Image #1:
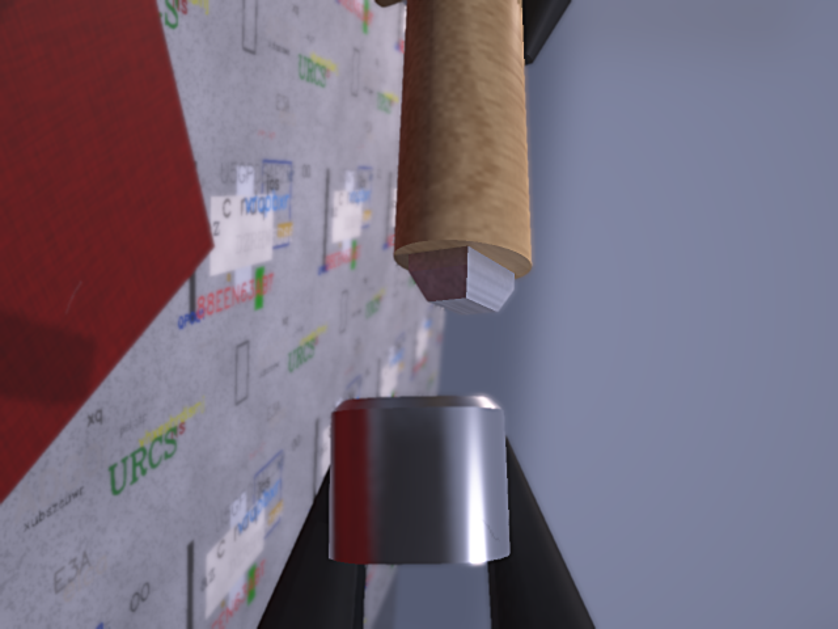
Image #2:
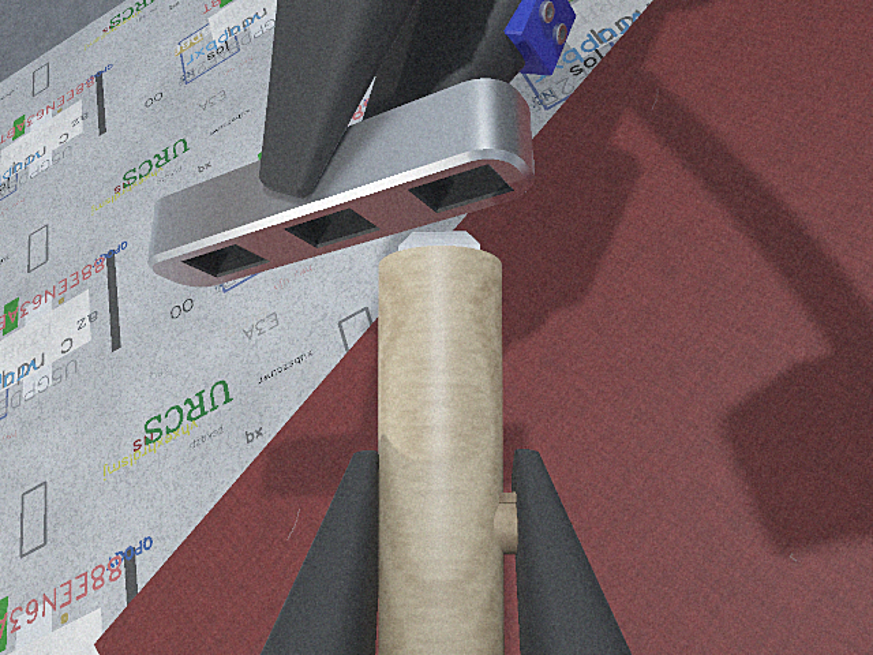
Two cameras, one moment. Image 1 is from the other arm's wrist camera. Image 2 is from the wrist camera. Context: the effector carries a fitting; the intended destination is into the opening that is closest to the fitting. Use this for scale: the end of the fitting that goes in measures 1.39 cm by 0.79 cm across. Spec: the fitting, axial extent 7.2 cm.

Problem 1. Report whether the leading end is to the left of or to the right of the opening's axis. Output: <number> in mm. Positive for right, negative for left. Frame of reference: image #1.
5

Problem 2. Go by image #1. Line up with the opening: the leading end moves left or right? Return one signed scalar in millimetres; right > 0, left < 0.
-5

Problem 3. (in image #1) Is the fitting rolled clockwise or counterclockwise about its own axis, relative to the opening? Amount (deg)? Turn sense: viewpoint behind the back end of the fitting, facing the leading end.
clockwise, 28°

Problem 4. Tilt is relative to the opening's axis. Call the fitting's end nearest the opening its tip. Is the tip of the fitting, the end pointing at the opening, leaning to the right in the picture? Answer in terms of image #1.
No

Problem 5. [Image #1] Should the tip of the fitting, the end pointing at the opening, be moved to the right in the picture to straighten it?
Yes

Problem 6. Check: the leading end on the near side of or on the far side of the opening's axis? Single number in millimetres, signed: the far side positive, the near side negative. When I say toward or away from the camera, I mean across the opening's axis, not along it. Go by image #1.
2
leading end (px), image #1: (463, 307)
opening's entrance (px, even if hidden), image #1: (421, 404)
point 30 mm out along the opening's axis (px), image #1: (417, 166)
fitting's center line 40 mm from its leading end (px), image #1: (465, 19)
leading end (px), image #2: (440, 238)
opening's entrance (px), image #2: (461, 190)
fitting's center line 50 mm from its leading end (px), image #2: (440, 531)
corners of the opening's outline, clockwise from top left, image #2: (411, 190), (487, 166), (510, 190), (437, 211)
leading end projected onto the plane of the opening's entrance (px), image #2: (438, 179)
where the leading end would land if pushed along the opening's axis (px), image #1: (466, 404)

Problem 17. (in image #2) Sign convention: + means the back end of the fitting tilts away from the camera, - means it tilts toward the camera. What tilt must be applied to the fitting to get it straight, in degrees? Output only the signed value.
+2

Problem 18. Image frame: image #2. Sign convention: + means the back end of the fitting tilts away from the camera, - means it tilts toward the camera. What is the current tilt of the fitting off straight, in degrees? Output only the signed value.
-2
